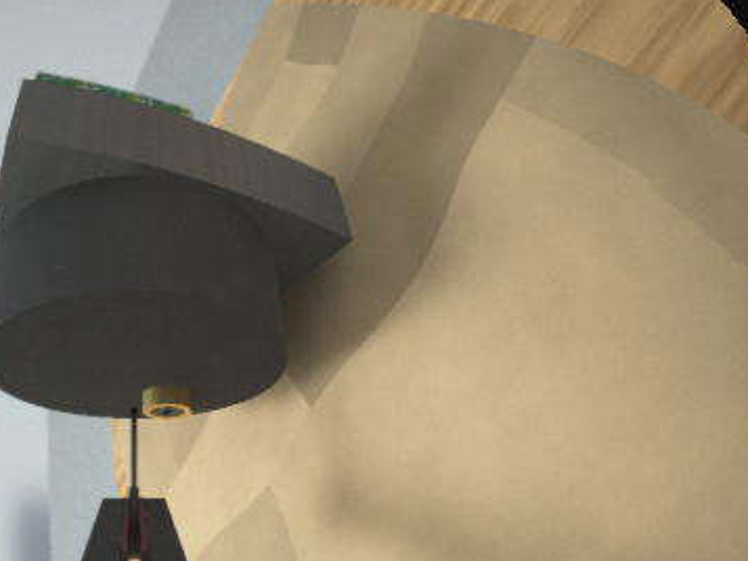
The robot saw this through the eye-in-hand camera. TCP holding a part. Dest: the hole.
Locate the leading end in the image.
[134, 408]
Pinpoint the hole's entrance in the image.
[167, 412]
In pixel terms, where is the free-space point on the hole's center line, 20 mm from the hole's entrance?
[167, 463]
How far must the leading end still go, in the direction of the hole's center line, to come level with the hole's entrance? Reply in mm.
3.9 mm
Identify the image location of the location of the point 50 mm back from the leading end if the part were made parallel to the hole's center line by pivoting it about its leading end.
[133, 554]
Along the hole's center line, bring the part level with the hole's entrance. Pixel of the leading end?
[134, 397]
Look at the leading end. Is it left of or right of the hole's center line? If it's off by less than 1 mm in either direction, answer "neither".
Left
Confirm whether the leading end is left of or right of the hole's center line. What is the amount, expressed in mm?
Left, 12.1 mm
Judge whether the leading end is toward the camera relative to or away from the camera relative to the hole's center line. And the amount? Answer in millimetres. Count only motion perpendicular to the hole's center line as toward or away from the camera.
Hard to tell from this view: somewhere between 19.0 mm toward and 8.0 mm toward. A closer look or another angle would help.
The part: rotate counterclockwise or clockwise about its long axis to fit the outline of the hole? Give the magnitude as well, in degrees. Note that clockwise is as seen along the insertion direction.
Can't tell exactly from this view: probably between 38 deg clockwise and 10 deg counterclockwise. A closer look or another angle would help.
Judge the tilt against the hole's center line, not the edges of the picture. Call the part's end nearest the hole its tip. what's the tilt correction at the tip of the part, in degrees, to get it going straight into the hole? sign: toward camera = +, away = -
+5°
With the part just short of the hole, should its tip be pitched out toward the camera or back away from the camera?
Out toward the camera
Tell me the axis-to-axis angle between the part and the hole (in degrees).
6 deg
